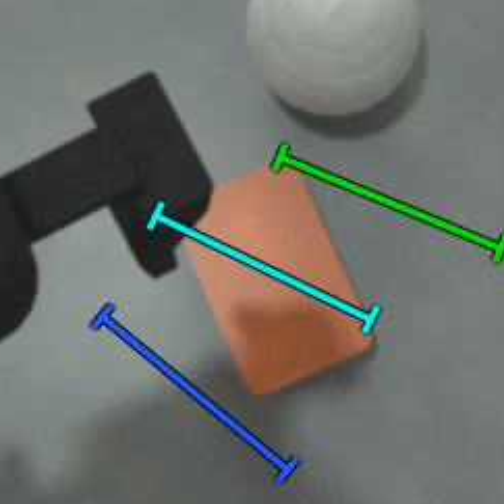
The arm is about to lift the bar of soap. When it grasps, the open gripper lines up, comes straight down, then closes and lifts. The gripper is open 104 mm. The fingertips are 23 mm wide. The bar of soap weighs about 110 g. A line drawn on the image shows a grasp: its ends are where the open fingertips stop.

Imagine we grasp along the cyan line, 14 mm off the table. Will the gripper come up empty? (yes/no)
yes
